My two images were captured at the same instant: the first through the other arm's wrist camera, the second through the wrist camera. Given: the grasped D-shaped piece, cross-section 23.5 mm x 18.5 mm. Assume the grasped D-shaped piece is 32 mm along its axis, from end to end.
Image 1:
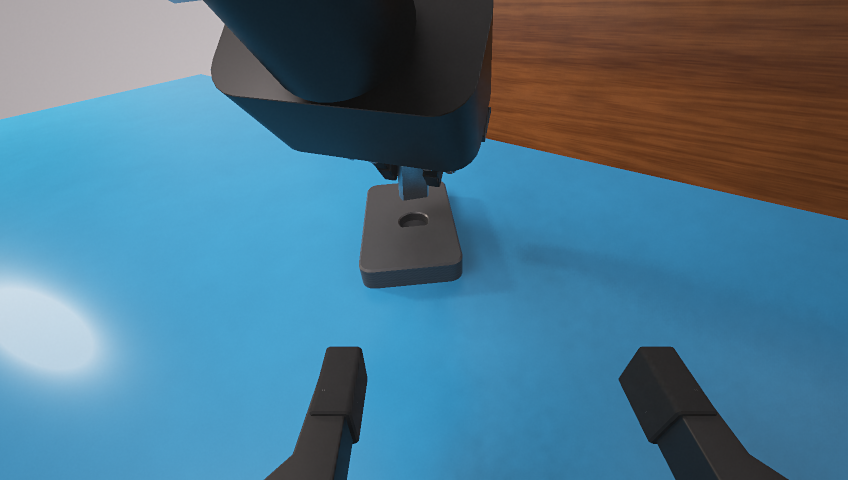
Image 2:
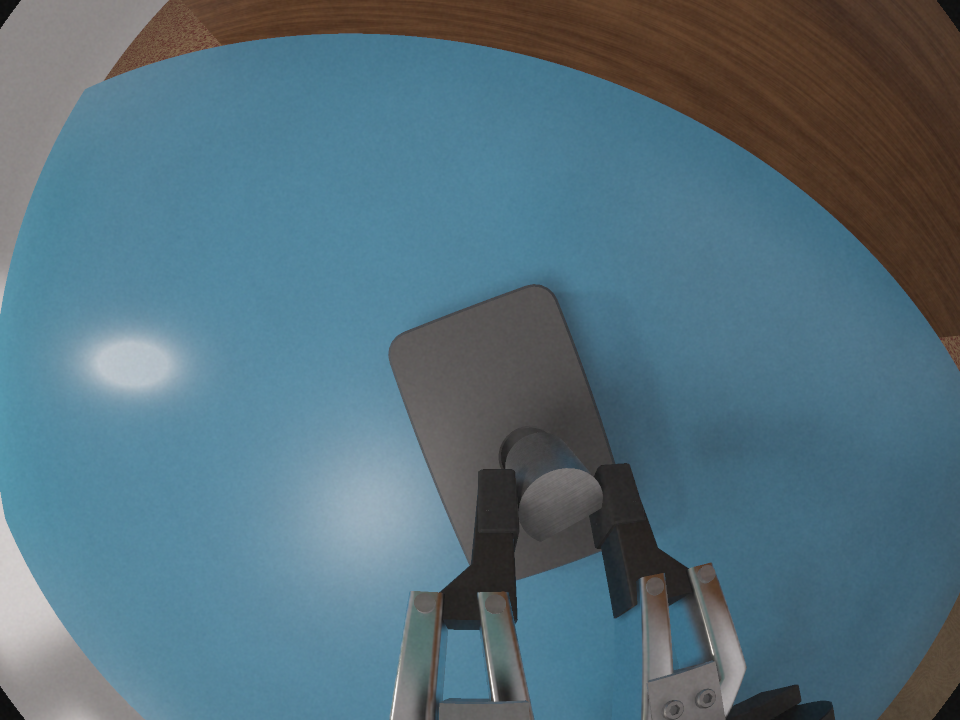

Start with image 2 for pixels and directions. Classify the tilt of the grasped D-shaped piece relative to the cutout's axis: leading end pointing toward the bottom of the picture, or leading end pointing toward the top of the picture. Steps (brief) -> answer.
Leading end at [538, 464]
30 mm back along its center line: [560, 504]
If it were straight, that would be at [549, 492]
The difference has a component of 13.3 px toward the bottom of the picture
At about 3.42 px/mm, that's 13.3 / 3.42 = 3.9 mm
Its back end leans asin(3.9 / 30) = 7° that way, so its leading end points toward the top of the picture
Answer: Up
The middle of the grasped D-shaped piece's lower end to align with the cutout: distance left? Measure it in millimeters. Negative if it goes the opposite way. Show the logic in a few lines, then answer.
Leading end at [538, 464], cutout at [530, 456]
Gap along the axis ≈ 24.5 mm
Pushed straight in, it lands at [533, 449]
Its miss has a component of 3.0 px right
Scale that way ≈ 2.4 px/mm
Offset = 3.0 / 2.4 = 1.2 mm
Answer: 1.2
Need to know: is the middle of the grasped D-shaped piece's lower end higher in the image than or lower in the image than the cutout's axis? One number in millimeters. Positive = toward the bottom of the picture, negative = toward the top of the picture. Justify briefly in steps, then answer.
Leading end at [538, 464], cutout at [530, 456]
Gap along the axis ≈ 24.5 mm
Pushed straight in, it lands at [533, 449]
Its miss has a component of 7.0 px toward the top of the picture
Scale that way ≈ 2.33 px/mm
Offset = 7.0 / 2.33 = 3.0 mm
Answer: -3.0
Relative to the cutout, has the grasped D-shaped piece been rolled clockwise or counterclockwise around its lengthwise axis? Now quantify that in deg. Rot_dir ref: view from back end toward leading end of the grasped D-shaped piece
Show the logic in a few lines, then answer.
Across its leading end, its midline runs from [509, 480] to [568, 447]
Matched to the cutout, that would run from [507, 476] to [570, 452]
So it's rolled about 9° counterclockwise
Answer: Counterclockwise, 9 degrees
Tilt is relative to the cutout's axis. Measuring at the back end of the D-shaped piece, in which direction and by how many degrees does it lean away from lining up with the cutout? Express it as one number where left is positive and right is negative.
-6°
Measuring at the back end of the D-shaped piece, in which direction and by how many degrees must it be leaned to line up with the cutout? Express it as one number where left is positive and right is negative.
+6°
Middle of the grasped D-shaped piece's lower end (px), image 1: [413, 193]
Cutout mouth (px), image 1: [413, 220]
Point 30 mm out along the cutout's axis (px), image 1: [410, 189]
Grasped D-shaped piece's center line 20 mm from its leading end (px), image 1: [413, 172]
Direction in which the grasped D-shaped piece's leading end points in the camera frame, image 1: [0.00, 0.67, 0.74]
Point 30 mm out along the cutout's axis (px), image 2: [536, 477]
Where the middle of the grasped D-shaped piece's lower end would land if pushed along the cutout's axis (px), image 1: [416, 218]
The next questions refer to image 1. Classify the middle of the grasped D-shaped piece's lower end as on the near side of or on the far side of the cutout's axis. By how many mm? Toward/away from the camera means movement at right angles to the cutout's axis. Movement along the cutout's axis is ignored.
Far side, 2.4 mm
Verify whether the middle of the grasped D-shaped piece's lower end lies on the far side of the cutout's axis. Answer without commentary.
Yes
